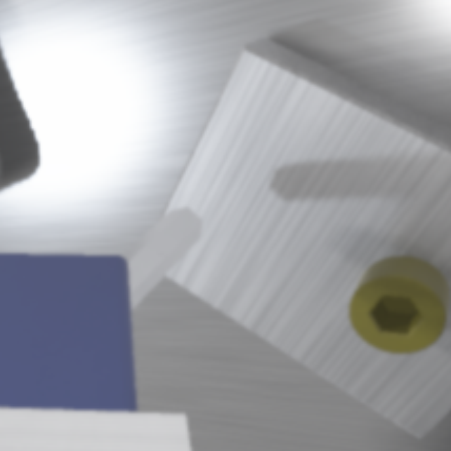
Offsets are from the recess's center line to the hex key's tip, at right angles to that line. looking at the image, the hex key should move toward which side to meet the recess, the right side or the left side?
the right side
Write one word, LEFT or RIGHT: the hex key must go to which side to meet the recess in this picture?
RIGHT
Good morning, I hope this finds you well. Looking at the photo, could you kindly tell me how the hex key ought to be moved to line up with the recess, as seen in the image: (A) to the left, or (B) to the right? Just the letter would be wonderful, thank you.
B
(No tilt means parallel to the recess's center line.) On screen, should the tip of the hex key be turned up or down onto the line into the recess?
down
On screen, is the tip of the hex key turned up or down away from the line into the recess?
up
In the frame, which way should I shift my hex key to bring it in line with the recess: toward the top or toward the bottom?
bottom
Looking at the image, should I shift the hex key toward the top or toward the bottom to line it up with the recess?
Shift it toward the bottom of the image.
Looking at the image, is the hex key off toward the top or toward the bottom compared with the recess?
It's off toward the top of the image.
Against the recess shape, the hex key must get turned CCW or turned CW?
CW
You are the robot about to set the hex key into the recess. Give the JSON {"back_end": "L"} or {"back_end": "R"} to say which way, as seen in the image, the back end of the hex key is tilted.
{"back_end": "L"}
